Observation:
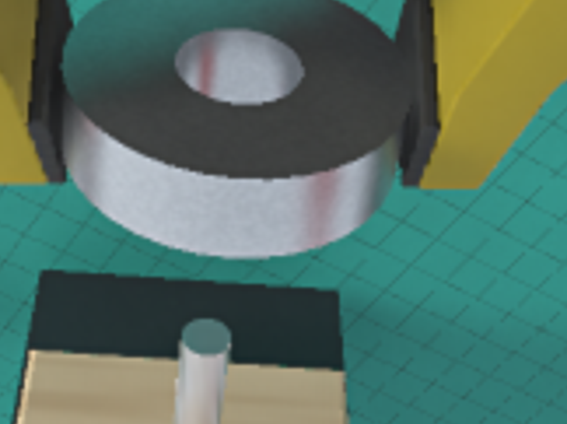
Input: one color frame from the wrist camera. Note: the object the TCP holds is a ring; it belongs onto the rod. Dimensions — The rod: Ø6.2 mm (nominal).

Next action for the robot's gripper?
It's lined up and straight, so push it straight on.
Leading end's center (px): [230, 142]
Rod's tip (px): [206, 337]
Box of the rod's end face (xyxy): [181, 318, 231, 356]
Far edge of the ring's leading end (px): [240, 48]
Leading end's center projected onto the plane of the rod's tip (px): [206, 346]
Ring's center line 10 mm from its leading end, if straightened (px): [238, 66]
